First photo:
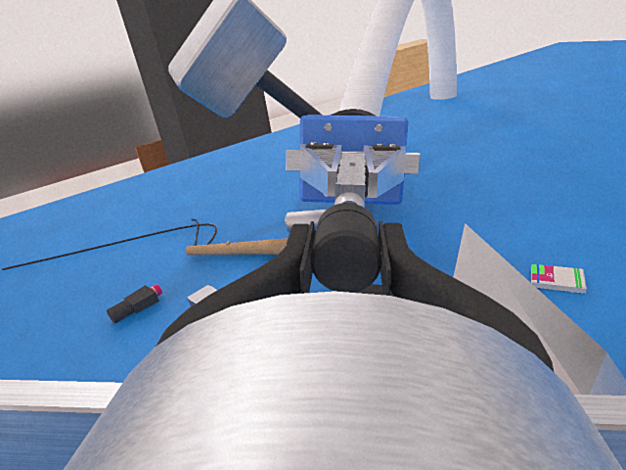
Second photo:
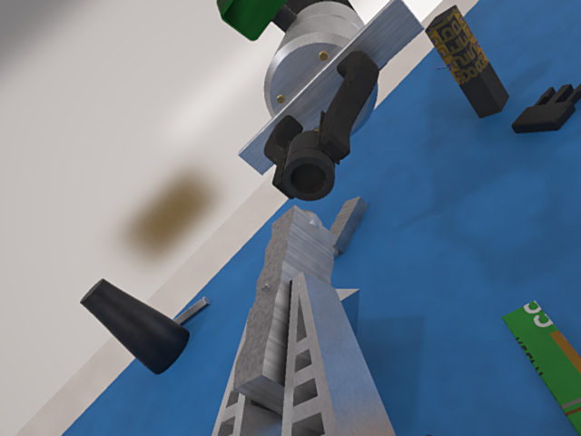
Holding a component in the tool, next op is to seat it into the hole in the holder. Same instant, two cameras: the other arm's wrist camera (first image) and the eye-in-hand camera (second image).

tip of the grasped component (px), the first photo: x=348, y=211
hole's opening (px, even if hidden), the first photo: x=346, y=231
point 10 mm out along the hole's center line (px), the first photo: x=346, y=220
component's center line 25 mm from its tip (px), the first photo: x=350, y=191
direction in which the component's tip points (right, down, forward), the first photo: [-0.11, 0.41, -0.91]
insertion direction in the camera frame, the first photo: [-0.08, 0.41, -0.91]
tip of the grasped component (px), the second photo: x=305, y=219
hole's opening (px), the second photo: x=308, y=179
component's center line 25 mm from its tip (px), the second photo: x=296, y=272
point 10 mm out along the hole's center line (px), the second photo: x=306, y=194
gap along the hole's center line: 23 mm
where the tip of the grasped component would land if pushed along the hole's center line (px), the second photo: x=310, y=183
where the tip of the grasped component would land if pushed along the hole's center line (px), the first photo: x=348, y=235
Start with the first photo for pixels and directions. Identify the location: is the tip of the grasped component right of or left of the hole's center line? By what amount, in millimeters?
1 mm right
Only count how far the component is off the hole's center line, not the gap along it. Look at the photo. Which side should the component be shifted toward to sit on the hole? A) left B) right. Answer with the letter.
A
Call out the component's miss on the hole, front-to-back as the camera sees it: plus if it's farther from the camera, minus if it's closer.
+2 mm
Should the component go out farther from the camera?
No
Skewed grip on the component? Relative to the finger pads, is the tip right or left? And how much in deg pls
1 degree left
